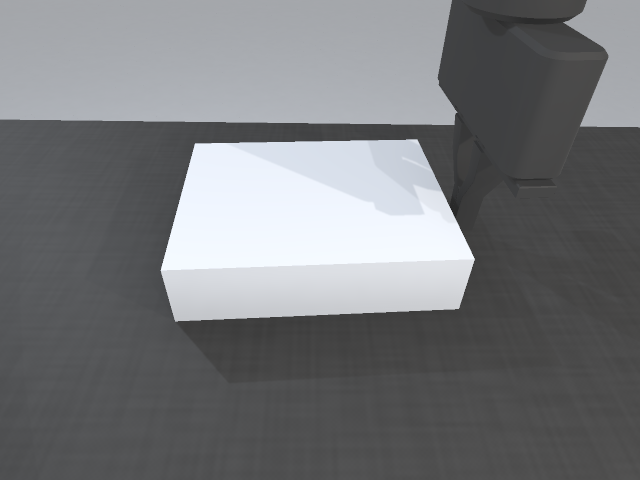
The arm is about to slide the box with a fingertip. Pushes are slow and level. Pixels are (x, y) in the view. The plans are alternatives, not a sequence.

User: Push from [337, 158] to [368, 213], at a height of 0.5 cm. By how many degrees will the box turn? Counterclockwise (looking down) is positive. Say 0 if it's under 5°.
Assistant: -22

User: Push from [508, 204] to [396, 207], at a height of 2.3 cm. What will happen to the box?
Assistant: It slides along with almost no turn.

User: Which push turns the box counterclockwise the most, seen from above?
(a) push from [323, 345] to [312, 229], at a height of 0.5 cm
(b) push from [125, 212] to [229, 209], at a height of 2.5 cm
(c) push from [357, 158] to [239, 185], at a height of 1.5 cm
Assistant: (c)

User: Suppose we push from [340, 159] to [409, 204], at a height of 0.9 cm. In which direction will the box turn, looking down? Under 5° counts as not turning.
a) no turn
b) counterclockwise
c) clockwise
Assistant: c

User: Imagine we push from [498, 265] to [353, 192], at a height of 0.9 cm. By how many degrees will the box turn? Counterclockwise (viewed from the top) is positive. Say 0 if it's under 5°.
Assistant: 25

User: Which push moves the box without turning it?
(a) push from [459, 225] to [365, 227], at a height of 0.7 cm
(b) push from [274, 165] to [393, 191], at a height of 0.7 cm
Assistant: (a)

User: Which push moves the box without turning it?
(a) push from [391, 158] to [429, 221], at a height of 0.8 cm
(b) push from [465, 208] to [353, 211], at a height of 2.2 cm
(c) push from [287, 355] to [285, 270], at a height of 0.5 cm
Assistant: (b)
